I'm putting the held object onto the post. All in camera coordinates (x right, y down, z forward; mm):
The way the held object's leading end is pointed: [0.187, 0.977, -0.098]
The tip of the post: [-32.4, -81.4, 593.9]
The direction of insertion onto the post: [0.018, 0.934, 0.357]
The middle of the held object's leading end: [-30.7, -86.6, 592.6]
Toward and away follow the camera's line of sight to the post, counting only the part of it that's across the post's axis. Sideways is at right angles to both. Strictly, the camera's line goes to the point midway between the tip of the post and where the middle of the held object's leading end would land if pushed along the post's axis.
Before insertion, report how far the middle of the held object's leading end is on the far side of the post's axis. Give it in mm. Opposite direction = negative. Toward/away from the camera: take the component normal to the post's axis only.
+1
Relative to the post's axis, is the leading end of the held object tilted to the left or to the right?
right
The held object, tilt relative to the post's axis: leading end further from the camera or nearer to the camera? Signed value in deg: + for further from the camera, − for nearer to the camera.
-27.0
